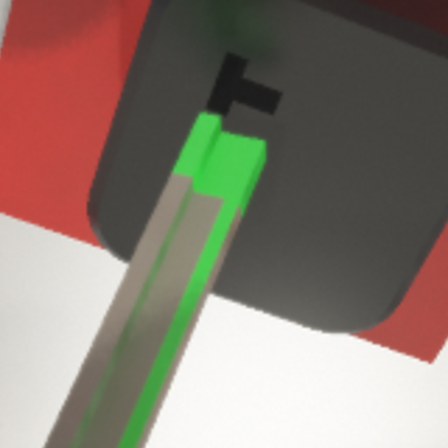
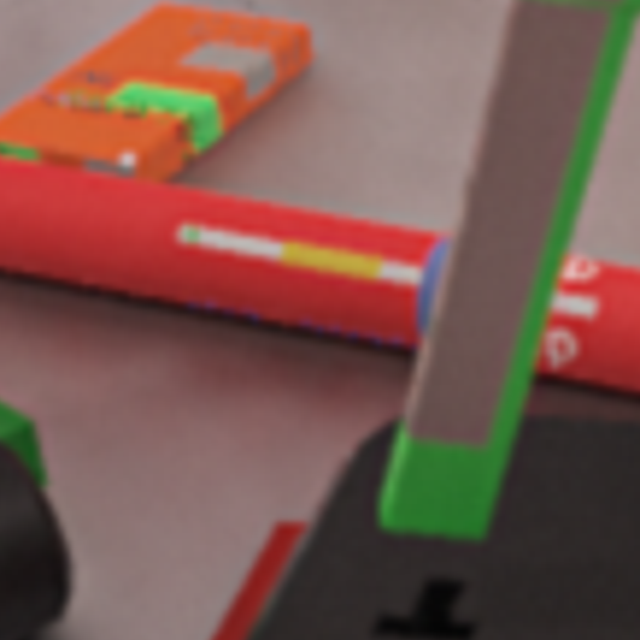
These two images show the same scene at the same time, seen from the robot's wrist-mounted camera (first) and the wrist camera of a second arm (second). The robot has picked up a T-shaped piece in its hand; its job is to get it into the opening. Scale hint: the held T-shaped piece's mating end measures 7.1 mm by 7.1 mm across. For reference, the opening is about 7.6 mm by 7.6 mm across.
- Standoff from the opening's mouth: 10.0 mm
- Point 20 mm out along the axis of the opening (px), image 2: [406, 378]
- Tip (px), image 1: [234, 141]

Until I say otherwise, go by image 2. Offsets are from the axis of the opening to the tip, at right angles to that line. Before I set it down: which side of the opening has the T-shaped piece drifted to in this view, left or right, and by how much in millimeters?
Right, 0.7 millimeters

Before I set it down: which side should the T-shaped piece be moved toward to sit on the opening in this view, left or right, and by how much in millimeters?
Left, 0.7 millimeters
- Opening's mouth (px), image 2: [433, 609]
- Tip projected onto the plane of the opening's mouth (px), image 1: [243, 98]
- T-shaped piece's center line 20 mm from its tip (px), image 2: [487, 290]
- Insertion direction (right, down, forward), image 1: [0.11, -0.65, 0.75]
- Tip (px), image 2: [430, 499]
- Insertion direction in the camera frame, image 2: [0.01, 0.81, 0.59]

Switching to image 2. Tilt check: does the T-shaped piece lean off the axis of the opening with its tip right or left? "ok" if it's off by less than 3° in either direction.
Left

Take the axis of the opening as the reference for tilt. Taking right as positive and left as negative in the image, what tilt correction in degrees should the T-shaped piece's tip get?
15°
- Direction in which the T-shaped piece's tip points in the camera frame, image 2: [-0.29, 0.67, 0.68]
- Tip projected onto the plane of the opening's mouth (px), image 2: [443, 611]
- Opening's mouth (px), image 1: [247, 92]

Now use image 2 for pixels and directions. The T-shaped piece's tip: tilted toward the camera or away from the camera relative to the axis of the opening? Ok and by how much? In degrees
13° away

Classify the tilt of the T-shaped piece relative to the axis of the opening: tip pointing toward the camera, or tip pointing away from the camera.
Away

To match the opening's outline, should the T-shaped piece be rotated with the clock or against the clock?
with
